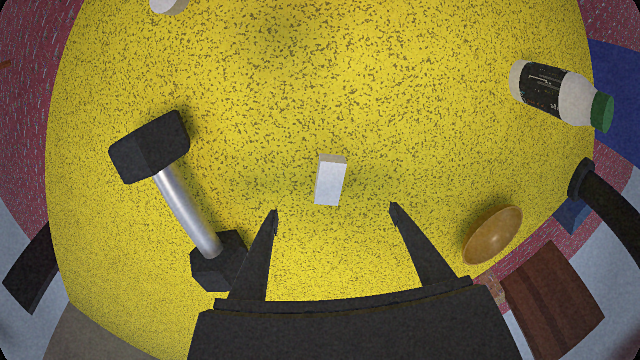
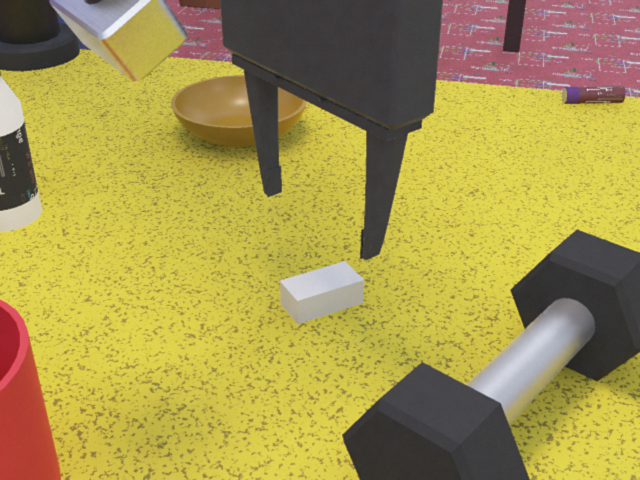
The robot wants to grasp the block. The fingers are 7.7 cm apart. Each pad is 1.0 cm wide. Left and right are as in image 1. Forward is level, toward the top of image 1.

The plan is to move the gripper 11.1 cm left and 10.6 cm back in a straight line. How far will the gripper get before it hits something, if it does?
About 8.2 cm
